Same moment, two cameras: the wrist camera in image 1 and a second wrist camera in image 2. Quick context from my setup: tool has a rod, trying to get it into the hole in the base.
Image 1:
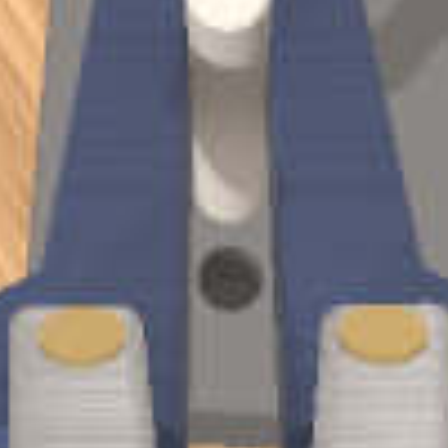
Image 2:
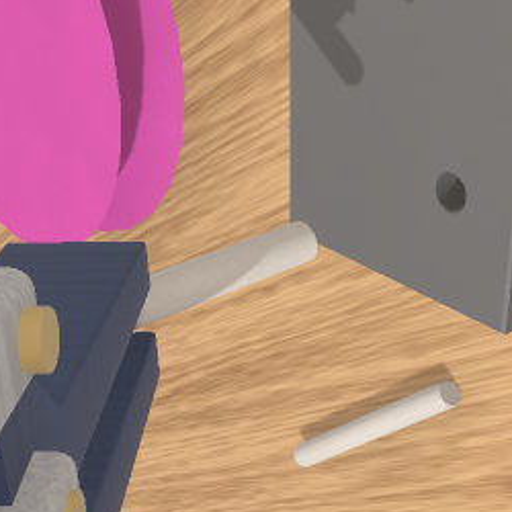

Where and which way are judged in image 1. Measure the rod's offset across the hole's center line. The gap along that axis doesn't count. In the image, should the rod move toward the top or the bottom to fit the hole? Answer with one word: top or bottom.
bottom

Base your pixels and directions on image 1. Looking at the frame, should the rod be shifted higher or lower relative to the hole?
Lower

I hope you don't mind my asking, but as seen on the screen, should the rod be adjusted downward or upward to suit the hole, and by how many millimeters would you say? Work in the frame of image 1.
Downward, 2.7 mm

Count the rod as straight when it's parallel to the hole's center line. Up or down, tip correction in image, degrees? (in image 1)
Up 2°
